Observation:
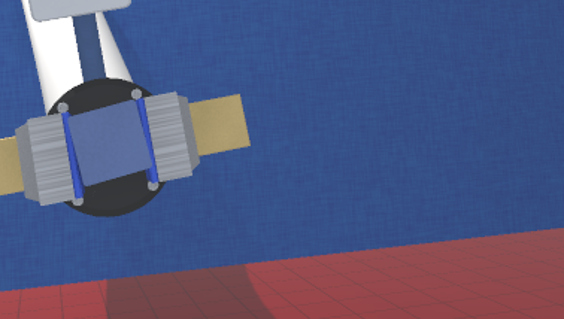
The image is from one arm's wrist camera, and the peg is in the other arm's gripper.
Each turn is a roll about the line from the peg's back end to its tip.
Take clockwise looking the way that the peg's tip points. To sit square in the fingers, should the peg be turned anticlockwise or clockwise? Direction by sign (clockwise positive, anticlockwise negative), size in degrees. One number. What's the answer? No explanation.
-5
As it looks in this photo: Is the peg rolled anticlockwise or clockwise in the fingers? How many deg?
anticlockwise, 5°
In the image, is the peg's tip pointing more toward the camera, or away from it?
toward
